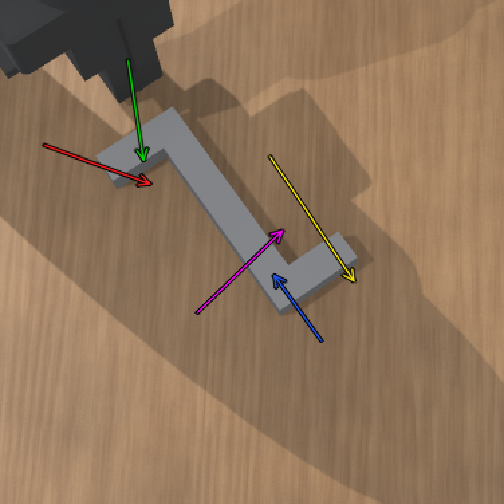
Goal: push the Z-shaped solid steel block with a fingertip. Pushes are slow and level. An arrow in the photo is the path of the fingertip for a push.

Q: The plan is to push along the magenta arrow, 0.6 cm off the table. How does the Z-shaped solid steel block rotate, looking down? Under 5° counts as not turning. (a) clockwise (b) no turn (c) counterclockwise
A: c
